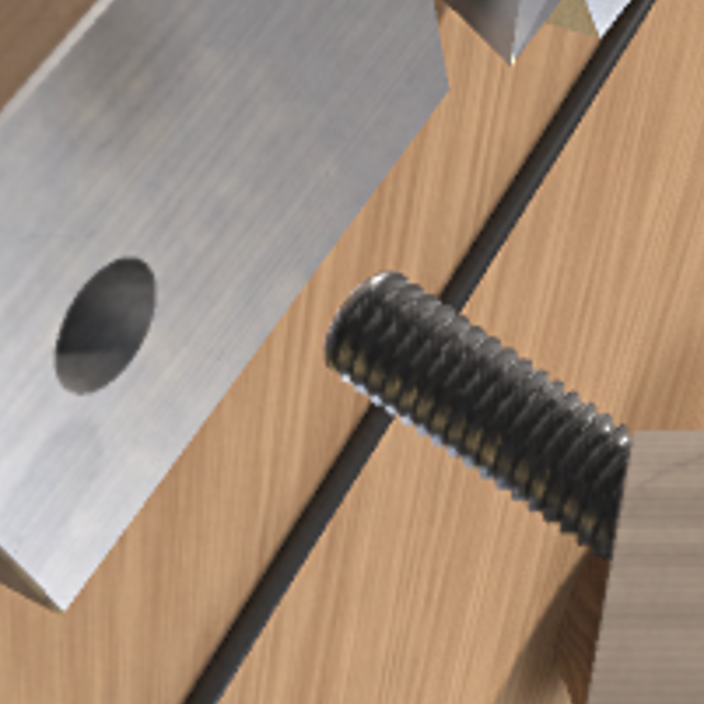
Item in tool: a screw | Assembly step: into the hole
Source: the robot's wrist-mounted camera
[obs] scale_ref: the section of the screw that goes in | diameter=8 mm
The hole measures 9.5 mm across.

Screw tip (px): (362, 320)
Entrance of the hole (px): (107, 326)
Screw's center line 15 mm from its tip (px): (545, 445)
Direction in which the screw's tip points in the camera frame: [-0.81, -0.55, 0.20]
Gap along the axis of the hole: 12.7 mm
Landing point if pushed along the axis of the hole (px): (198, 240)
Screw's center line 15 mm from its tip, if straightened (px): (564, 418)
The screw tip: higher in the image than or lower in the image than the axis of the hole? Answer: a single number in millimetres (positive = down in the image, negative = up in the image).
-7.6
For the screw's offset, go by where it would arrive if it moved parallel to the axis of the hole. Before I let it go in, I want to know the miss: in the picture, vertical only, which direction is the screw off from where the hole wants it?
Up
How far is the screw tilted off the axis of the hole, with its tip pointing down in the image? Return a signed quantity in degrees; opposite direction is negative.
-8.0
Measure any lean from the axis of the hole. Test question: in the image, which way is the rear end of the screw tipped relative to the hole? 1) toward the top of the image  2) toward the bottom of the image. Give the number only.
2
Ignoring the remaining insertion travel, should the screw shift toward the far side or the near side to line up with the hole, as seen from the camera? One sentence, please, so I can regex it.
It should shift toward the near side.
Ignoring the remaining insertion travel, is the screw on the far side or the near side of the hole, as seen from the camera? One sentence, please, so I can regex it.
It is on the far side.
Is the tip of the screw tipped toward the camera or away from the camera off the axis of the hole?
Away
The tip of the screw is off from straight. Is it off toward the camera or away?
away
